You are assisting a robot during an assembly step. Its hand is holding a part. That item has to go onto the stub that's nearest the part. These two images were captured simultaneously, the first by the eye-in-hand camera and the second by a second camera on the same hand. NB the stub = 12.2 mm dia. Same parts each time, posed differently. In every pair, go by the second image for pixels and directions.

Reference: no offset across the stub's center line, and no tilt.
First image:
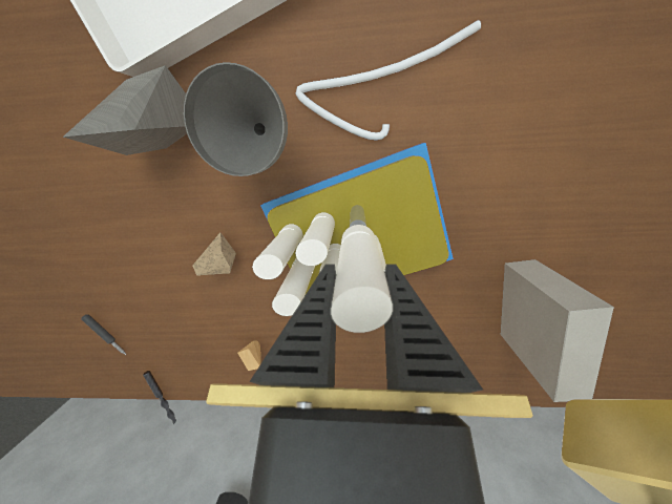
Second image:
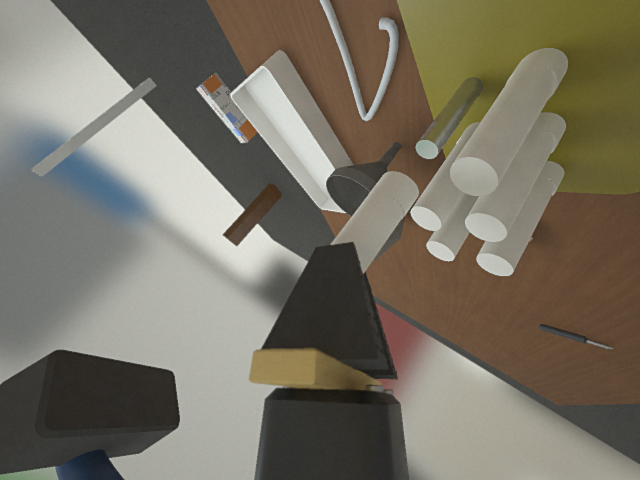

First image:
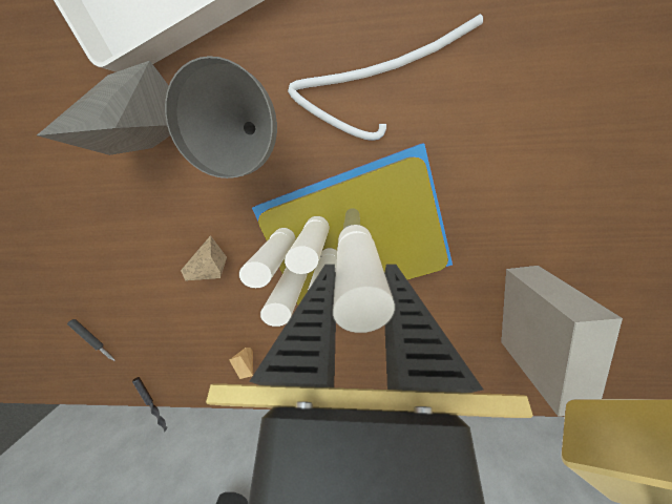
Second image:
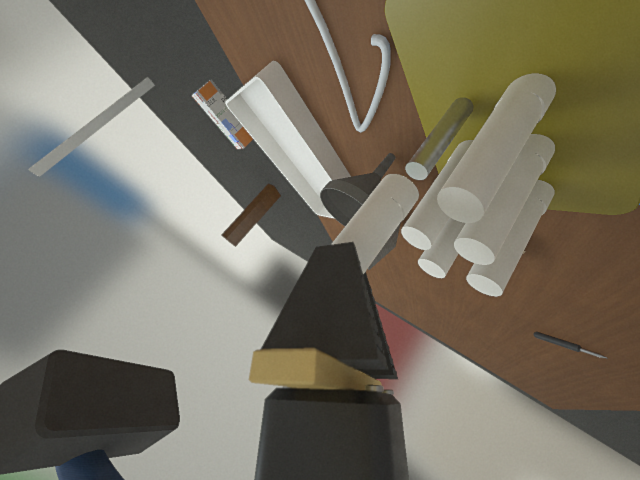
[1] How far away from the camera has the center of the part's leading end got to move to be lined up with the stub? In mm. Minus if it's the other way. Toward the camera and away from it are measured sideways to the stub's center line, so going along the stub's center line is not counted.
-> 1.7
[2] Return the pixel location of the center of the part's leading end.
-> [400, 189]
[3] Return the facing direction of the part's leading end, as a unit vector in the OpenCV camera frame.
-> [0.61, -0.74, 0.28]

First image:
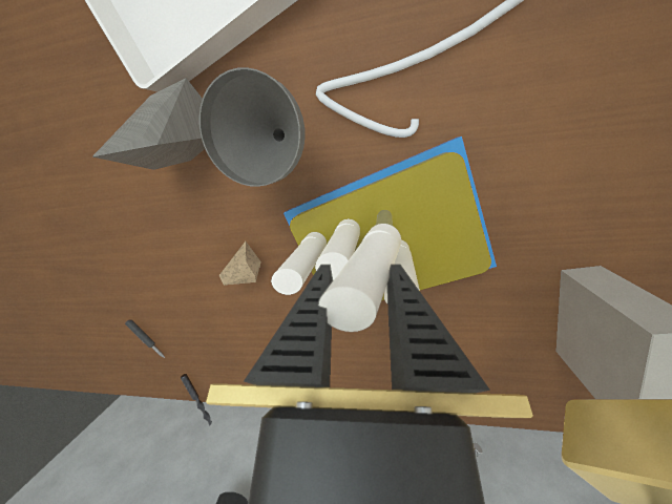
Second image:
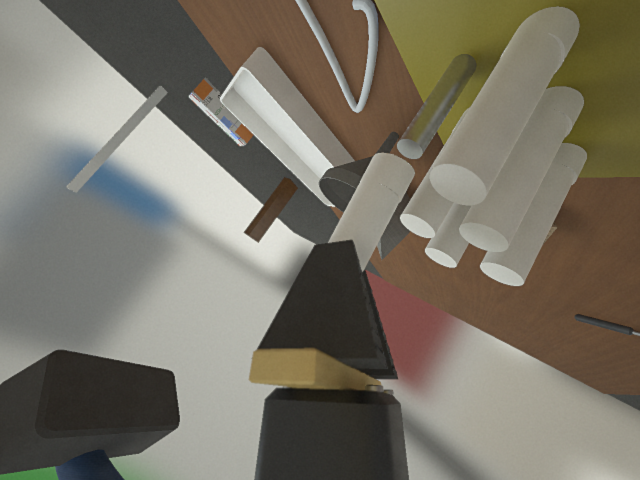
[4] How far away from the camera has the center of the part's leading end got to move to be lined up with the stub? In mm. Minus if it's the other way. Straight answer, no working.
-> -1.0
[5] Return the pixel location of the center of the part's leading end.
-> [393, 165]
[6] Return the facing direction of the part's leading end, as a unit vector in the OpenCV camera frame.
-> [0.47, -0.88, 0.04]
